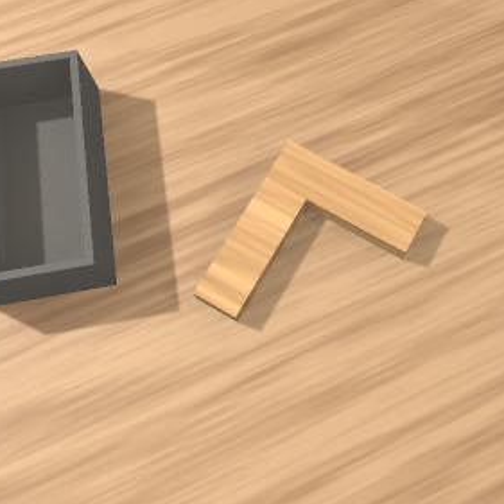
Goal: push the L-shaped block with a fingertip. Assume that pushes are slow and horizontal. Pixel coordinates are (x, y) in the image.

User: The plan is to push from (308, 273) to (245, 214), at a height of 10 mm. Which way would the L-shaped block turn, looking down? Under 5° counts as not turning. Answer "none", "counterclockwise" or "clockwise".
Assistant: clockwise
